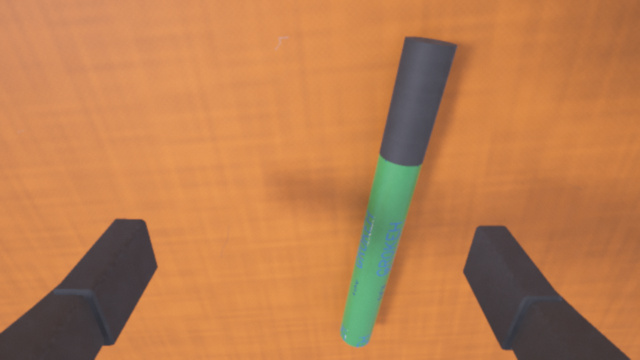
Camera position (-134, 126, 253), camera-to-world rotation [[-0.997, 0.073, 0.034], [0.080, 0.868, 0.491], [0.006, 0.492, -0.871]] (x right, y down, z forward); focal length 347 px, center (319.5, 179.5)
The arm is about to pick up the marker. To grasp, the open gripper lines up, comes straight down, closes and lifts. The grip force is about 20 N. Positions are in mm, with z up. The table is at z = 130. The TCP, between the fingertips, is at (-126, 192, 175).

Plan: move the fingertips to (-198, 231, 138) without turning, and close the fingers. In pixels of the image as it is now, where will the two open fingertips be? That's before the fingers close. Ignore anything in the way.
(381, 246) and (592, 249)

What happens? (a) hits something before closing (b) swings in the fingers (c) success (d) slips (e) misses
a

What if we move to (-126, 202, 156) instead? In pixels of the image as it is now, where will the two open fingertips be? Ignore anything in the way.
(183, 229) and (444, 233)

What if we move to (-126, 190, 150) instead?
(180, 192) and (442, 197)

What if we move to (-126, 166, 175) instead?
(119, 162) and (481, 170)

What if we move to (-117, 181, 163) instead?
(127, 191) and (428, 197)

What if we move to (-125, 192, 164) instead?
(162, 219) and (451, 224)
